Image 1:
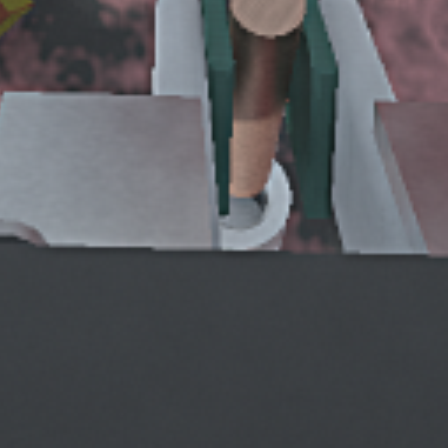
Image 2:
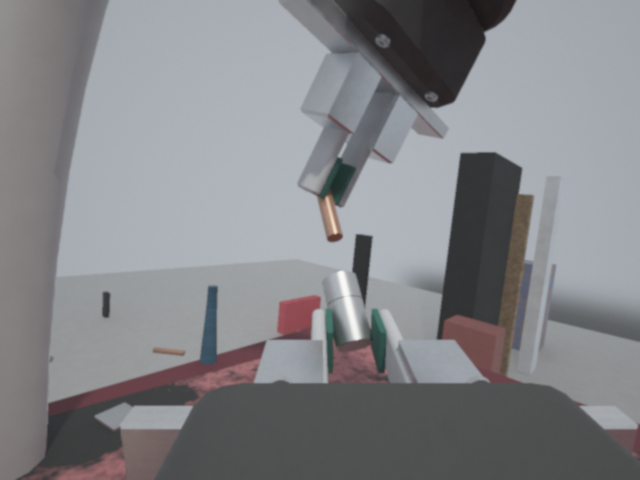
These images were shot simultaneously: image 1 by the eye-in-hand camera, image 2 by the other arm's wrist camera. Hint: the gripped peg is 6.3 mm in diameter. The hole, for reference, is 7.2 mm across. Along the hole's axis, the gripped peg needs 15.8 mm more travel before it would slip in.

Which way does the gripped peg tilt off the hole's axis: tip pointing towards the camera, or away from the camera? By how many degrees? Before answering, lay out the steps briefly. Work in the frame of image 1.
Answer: If it were straight, the gripped peg would be seen about 22° from end-on
It's seen about 22° from end-on
Its back end leans 22 - 22 = 0°
Final answer: 0 degrees

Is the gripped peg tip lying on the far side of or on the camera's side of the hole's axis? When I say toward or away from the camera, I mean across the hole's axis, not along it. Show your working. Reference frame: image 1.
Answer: Image 1: tip at (241, 167), hole at (237, 194)
Image 2: tip at (335, 237), hole at (339, 279)
Let g be the gap along the axis, d the offset away from image 1's camera, and s the offset to the right in image 1
s ≈ -0.1 mm
In image 1 it looks 2.7 mm out along the axis: 0.36 g + 0.93 d = 2.7
In image 2 it looks 15.4 mm out along the axis: 0.91 g - 0.3 d - 0.28 s = 15.4
Solving: g = 15.8 mm, d = -3.2 mm
Final answer: Camera's side

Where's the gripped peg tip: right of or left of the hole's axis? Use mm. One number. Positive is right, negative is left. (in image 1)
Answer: -0.1
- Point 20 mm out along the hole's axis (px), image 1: (250, 121)
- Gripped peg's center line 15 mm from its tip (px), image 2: (327, 206)
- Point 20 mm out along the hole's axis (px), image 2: (327, 233)
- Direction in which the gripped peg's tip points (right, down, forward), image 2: [0.19, 0.84, -0.52]
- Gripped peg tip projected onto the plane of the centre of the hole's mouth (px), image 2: (344, 275)
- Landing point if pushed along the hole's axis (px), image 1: (232, 222)

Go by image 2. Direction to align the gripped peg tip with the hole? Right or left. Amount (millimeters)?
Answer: Left, 2.2 mm

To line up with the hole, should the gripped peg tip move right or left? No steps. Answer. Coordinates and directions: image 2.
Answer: Left
